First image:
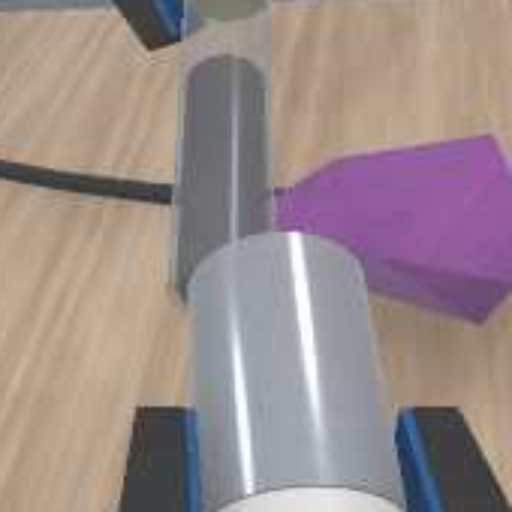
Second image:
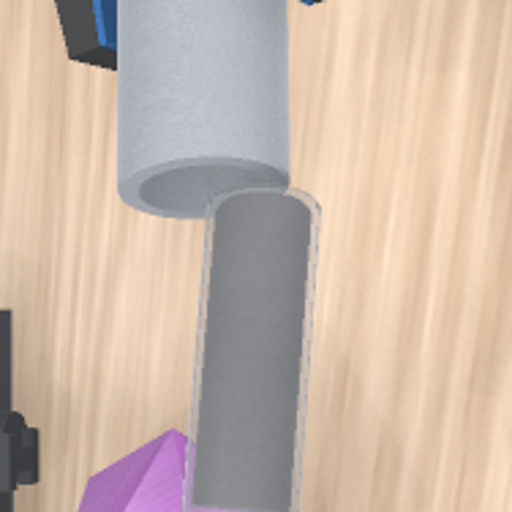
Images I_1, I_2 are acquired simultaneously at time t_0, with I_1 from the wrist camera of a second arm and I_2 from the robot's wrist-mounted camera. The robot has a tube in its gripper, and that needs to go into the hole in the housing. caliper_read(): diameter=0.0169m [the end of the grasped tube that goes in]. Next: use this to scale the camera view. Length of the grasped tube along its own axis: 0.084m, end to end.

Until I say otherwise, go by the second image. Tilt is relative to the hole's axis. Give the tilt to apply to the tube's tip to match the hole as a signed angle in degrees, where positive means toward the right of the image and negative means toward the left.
-5°
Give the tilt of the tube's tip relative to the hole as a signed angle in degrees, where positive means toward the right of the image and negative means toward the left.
+5°
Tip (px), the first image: [221, 296]
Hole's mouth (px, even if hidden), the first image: [275, 286]
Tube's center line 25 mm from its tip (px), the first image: [223, 172]
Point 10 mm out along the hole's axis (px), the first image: [269, 235]
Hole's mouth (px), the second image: [202, 190]
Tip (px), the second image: [263, 203]
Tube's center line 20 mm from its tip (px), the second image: [253, 333]
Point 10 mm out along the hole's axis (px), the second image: [203, 255]
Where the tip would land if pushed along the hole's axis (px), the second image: [263, 189]
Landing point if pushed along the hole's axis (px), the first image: [222, 307]
